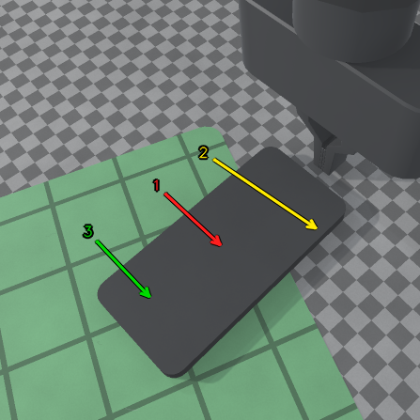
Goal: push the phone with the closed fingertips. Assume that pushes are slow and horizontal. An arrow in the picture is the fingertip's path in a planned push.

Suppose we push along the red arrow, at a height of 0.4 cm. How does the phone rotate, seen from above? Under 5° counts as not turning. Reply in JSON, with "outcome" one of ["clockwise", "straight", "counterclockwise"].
{"outcome": "straight"}
